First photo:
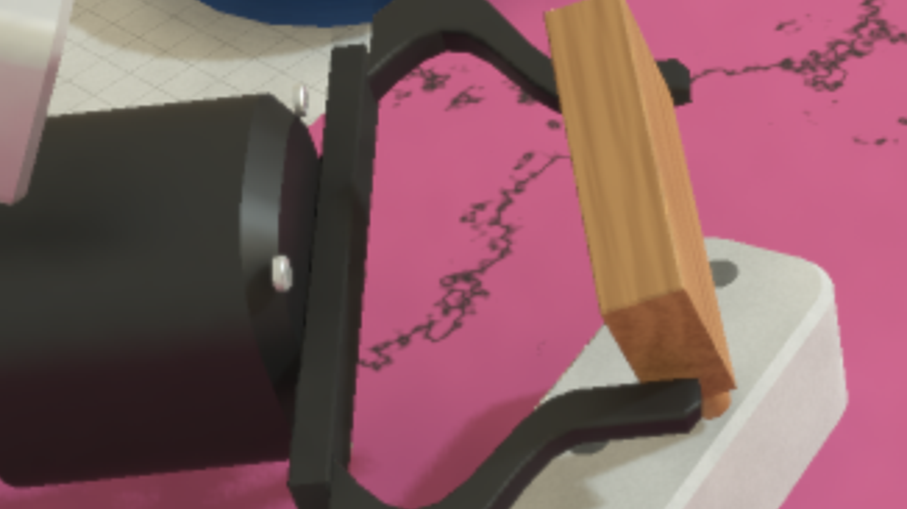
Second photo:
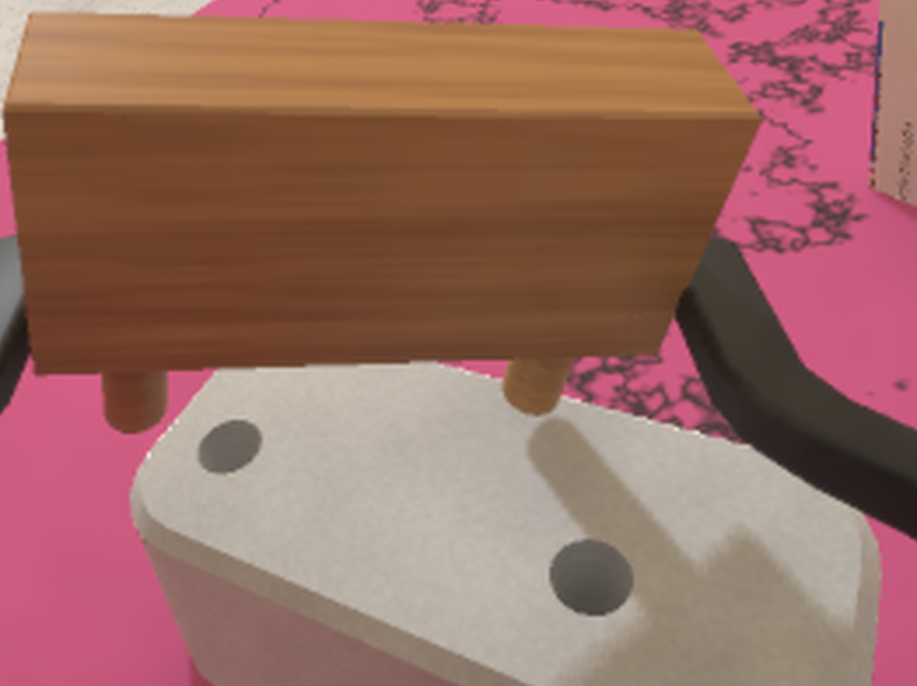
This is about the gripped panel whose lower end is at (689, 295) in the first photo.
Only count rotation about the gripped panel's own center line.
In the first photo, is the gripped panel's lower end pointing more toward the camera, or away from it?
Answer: Away
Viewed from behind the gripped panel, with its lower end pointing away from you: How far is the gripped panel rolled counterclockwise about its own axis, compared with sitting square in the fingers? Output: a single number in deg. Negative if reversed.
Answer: 7
